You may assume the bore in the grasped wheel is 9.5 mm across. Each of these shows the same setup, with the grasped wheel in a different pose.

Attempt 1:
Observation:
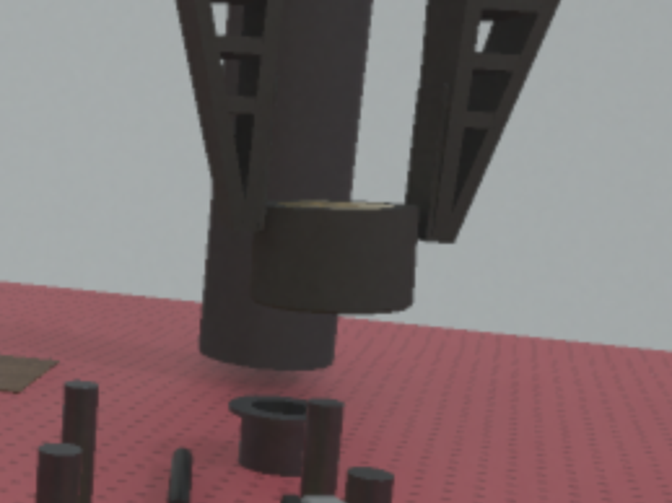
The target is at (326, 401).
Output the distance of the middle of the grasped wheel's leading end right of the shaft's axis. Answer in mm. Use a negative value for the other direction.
-0.9

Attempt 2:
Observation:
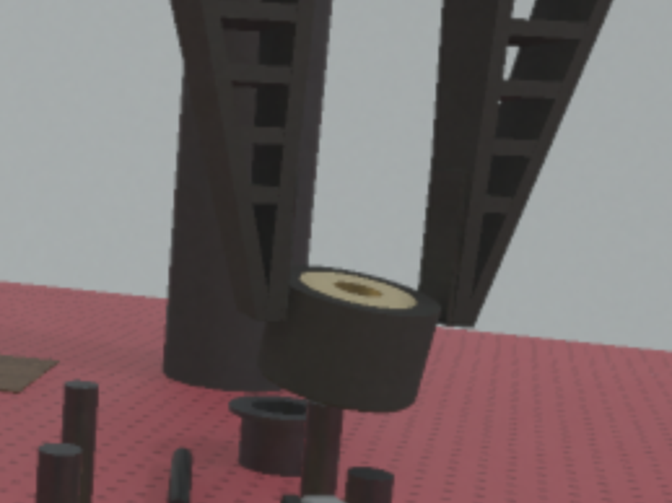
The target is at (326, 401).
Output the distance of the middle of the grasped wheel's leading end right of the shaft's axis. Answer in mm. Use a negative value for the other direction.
1.2
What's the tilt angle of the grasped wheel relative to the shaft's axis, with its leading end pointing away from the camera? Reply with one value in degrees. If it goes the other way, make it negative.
6

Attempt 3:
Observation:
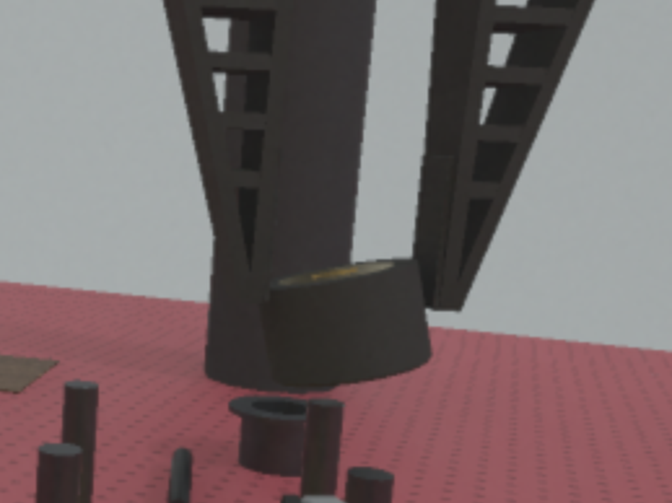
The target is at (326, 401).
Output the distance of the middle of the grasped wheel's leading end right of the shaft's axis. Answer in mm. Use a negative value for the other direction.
4.2

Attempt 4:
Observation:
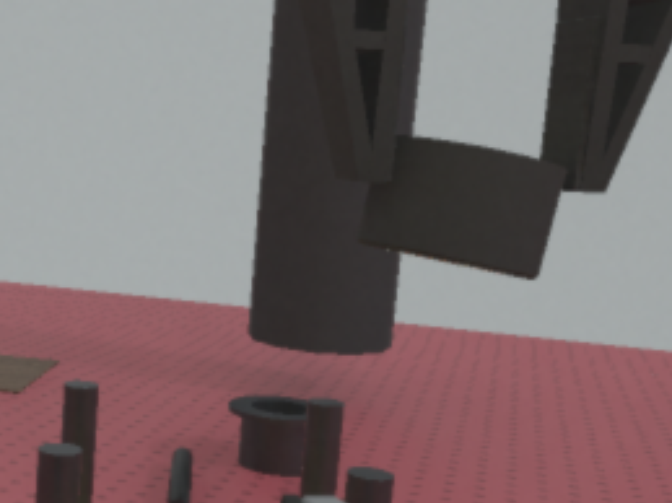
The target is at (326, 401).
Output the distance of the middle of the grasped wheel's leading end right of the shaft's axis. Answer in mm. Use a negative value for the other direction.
18.7
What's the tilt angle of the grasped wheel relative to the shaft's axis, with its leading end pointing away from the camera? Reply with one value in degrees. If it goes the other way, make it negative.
-5

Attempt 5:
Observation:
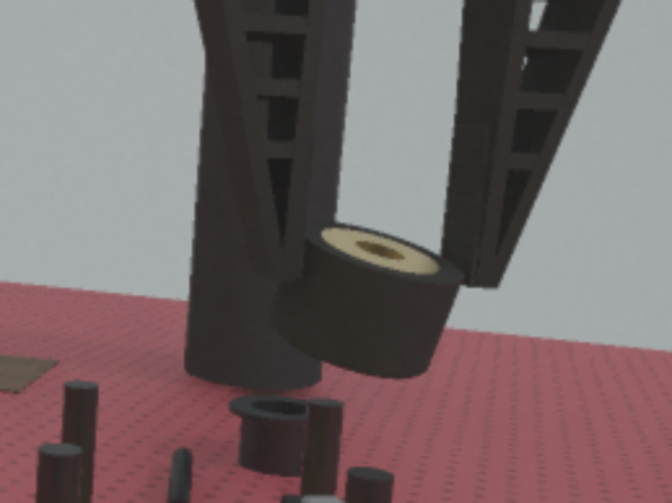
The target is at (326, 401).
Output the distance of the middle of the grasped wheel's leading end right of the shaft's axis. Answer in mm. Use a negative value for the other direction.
2.8
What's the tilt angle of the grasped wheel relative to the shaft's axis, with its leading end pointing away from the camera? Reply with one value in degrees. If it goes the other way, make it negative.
9

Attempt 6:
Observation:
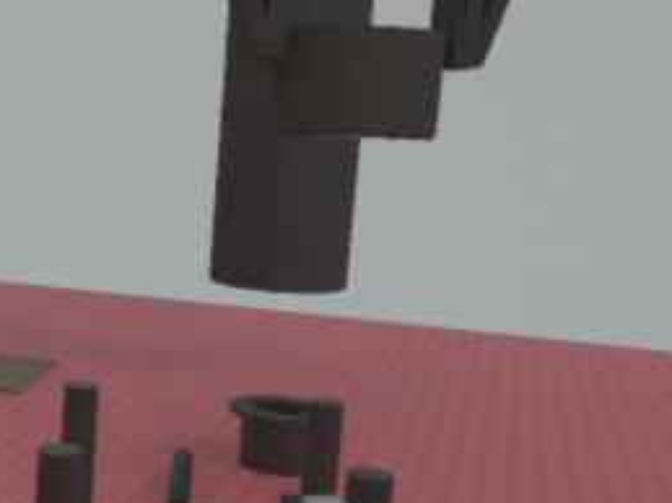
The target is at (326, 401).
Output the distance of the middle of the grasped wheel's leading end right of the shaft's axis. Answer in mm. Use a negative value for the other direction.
0.0
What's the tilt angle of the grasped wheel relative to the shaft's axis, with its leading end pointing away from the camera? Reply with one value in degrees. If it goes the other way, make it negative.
0

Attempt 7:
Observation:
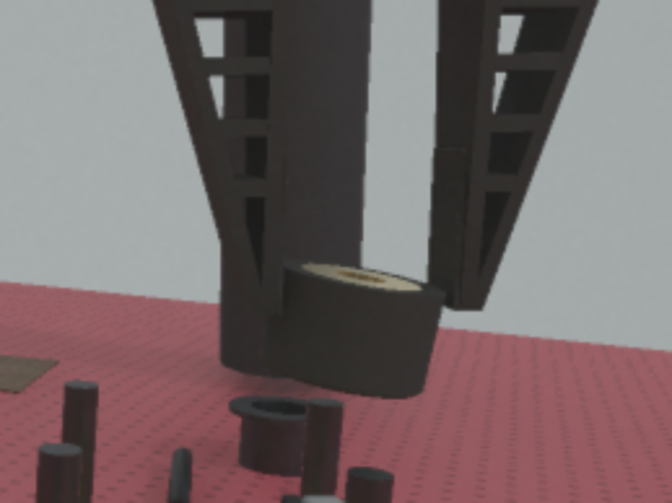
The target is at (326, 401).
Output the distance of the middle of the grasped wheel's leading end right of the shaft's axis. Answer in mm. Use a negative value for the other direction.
2.0
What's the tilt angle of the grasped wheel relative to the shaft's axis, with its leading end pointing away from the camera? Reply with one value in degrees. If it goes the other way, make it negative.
1

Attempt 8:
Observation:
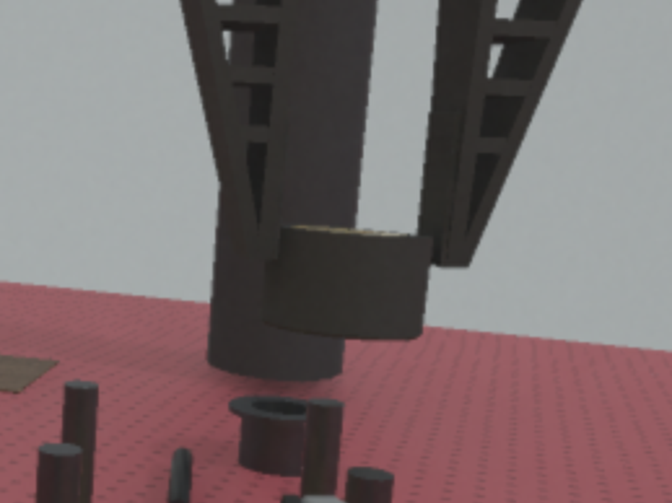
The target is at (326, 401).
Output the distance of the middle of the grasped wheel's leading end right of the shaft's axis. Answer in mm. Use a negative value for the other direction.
1.2
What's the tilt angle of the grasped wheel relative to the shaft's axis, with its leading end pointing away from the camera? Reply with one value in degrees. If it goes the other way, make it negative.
-2
